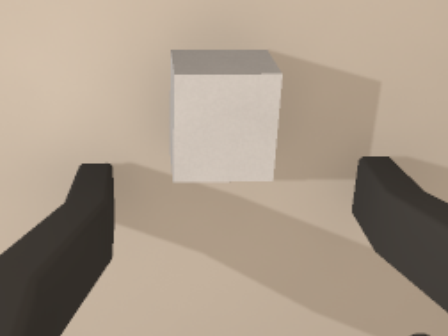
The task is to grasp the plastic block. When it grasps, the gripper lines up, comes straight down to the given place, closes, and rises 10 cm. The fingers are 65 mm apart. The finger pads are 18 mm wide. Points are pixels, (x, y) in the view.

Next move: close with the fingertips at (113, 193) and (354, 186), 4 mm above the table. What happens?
The fingers miss it, and close on air.
